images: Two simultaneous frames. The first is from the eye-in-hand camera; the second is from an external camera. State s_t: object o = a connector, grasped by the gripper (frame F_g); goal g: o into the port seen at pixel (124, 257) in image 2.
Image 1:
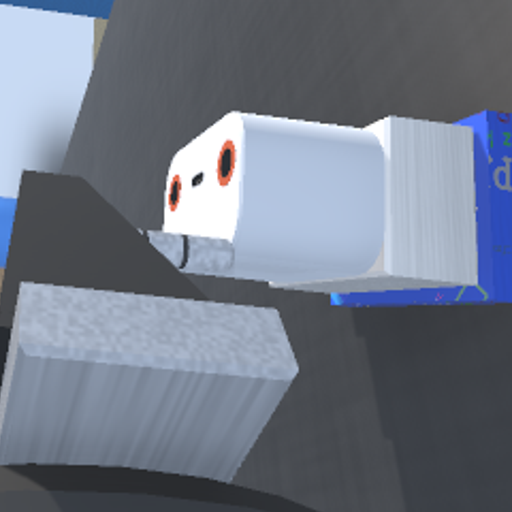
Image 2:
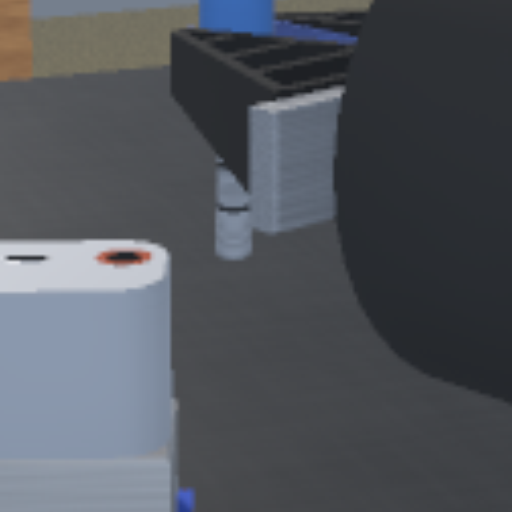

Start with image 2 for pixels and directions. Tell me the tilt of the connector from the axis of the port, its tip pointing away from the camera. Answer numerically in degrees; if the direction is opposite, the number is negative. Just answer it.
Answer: 0.4

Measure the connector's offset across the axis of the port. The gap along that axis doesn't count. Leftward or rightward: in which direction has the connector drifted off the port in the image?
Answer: Rightward

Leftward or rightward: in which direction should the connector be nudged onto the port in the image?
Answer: Leftward

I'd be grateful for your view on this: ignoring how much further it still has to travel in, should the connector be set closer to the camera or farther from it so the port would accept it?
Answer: farther

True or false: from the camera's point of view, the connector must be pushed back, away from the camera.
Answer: True

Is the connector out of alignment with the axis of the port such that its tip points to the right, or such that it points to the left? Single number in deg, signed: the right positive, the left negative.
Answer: -0.8

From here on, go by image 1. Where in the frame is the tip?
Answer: (229, 256)

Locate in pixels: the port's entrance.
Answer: (226, 163)

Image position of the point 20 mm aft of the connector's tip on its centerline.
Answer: (125, 245)

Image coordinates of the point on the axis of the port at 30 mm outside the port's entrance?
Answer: (95, 146)

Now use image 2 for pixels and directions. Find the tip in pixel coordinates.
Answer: (233, 257)

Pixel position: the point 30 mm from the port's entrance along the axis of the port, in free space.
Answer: (120, 97)

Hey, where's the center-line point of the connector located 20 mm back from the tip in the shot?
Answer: (234, 145)

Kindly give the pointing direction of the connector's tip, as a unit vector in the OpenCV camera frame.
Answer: [0.02, 0.87, 0.49]

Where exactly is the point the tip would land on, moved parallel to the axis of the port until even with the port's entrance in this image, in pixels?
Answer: (233, 293)

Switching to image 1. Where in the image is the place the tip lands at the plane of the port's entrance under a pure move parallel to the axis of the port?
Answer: (264, 260)

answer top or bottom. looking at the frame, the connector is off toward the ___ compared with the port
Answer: bottom

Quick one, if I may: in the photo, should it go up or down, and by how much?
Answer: Up, 19 mm
